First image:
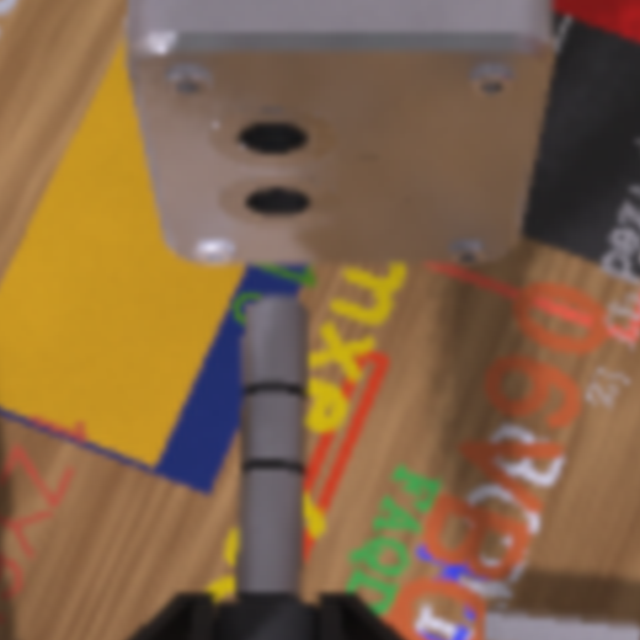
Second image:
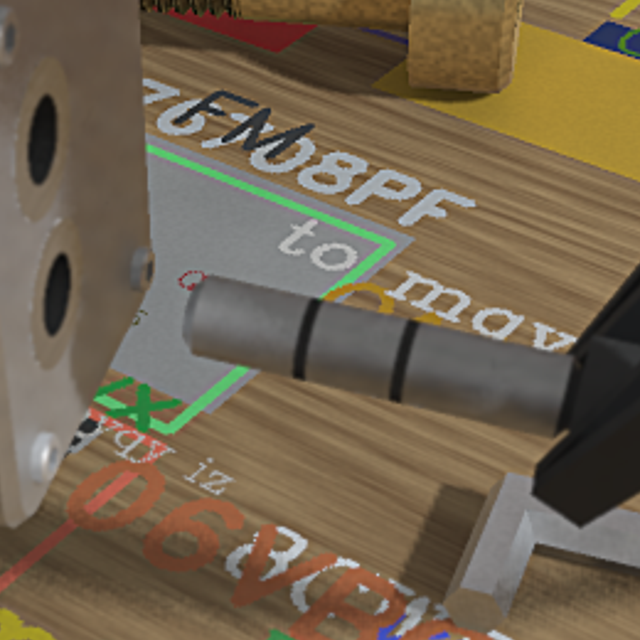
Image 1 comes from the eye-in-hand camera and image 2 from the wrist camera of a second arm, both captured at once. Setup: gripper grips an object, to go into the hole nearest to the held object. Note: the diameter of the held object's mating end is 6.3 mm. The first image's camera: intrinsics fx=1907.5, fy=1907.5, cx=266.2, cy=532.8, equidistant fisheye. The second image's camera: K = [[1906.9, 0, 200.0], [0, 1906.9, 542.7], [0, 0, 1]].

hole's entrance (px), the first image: (277, 201)
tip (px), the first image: (277, 302)
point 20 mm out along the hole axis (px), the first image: (275, 389)
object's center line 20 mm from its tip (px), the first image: (271, 502)
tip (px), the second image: (191, 312)
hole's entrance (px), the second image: (56, 294)
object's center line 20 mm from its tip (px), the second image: (444, 370)
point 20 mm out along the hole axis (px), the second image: (305, 331)
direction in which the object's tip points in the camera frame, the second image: [-0.95, -0.24, 0.18]
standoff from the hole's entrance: 10.9 mm
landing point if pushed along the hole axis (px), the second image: (57, 292)
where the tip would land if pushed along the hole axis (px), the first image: (279, 201)

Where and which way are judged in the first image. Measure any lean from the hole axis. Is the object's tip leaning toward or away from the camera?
It's leaning toward the camera.

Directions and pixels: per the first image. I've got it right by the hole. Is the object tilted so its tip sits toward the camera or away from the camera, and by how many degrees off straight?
Tip toward the camera, 4°

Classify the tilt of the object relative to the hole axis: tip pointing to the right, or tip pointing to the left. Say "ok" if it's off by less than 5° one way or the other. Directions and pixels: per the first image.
ok
